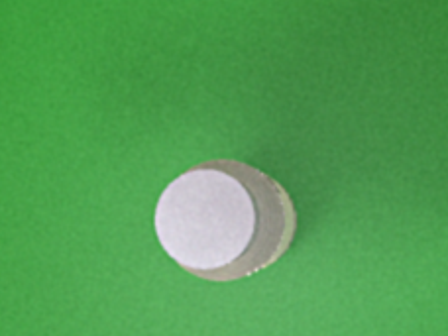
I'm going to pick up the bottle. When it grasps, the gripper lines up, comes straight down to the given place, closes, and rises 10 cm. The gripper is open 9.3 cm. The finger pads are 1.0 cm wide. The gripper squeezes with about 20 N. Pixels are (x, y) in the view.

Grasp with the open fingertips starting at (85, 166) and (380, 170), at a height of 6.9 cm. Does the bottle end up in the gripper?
No.
